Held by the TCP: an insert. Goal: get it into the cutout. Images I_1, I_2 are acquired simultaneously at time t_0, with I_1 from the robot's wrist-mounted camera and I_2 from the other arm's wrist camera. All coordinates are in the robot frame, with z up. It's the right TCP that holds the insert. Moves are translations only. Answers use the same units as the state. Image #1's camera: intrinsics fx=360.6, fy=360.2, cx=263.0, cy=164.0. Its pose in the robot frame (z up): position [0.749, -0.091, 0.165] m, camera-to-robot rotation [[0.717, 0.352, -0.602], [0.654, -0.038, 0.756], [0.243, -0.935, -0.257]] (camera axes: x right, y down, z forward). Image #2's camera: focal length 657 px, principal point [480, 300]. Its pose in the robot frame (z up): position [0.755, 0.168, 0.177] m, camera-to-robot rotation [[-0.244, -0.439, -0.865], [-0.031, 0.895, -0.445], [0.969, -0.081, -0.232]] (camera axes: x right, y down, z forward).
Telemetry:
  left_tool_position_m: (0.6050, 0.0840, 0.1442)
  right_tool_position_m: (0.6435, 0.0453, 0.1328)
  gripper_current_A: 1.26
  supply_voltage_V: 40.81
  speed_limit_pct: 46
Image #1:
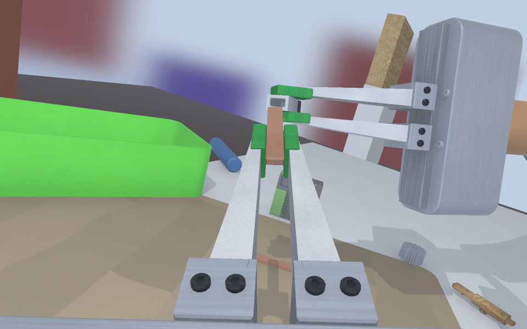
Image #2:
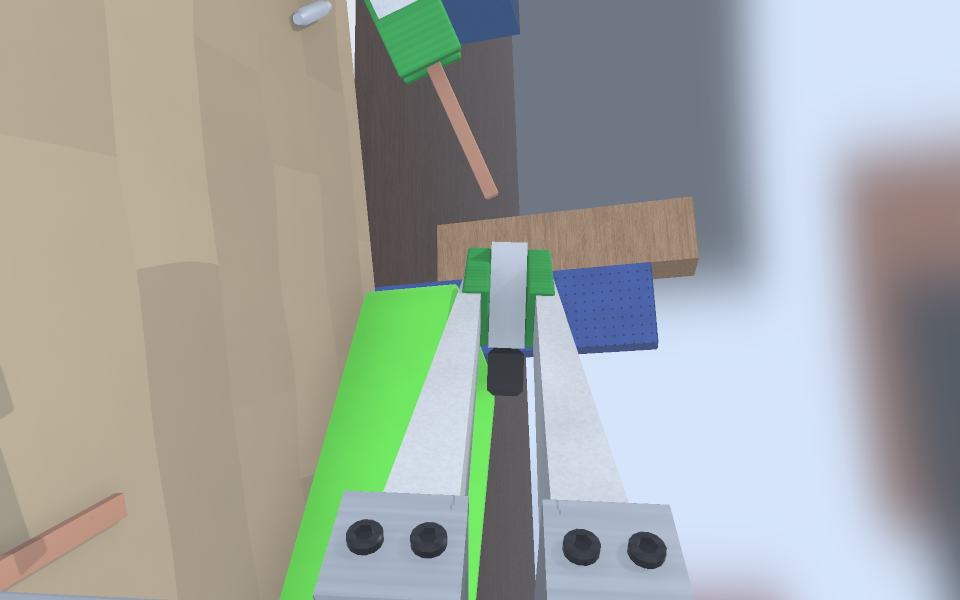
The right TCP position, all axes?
(0.6435, 0.0453, 0.1328)
